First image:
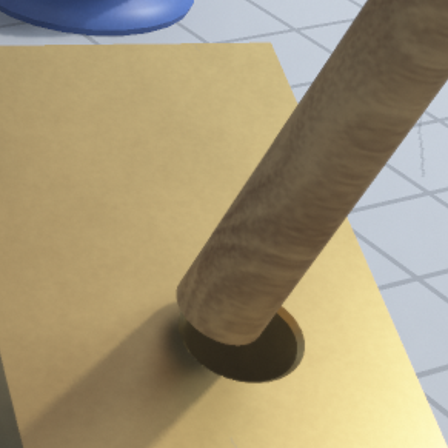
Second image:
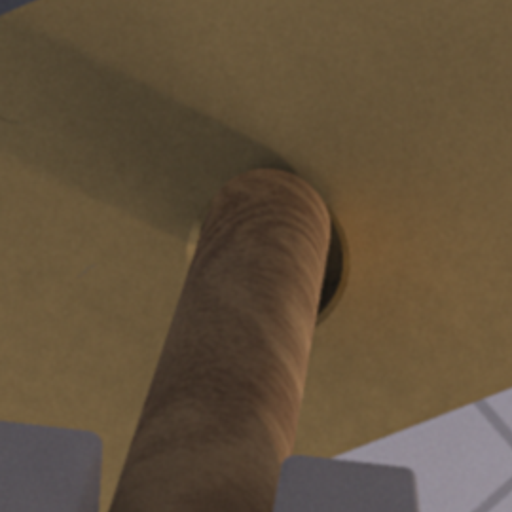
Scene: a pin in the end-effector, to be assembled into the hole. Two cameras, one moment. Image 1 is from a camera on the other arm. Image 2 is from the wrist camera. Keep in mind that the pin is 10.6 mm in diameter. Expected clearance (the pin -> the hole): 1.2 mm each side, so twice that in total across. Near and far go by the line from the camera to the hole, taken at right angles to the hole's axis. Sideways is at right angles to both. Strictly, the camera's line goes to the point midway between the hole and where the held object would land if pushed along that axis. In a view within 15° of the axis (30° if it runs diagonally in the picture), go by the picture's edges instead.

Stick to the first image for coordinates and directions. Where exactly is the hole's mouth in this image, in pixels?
[241, 334]
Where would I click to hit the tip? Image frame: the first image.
[219, 308]
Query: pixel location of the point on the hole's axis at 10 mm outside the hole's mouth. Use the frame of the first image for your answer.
[265, 272]
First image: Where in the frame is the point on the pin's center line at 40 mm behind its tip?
[413, 31]
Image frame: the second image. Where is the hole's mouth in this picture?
[268, 260]
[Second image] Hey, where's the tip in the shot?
[268, 227]
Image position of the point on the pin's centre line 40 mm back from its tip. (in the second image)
[216, 435]
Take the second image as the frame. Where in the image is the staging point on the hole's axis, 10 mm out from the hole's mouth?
[247, 279]
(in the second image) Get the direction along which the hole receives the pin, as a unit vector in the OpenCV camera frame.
[0.07, -0.22, 0.97]
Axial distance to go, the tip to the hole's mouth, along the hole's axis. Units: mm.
2.5 mm
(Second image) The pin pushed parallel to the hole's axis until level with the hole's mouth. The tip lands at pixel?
[273, 223]
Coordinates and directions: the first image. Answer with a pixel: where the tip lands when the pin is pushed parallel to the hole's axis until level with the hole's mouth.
[214, 323]
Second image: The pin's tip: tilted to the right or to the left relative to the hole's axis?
left
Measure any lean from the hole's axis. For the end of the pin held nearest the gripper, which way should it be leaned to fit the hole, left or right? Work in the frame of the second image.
left
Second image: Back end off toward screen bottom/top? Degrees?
Toward screen bottom, 12°
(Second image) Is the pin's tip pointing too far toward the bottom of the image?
No
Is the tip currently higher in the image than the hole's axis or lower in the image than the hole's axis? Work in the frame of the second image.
higher
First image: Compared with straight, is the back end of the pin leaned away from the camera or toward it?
Away from the camera
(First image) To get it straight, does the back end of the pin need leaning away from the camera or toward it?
Toward the camera
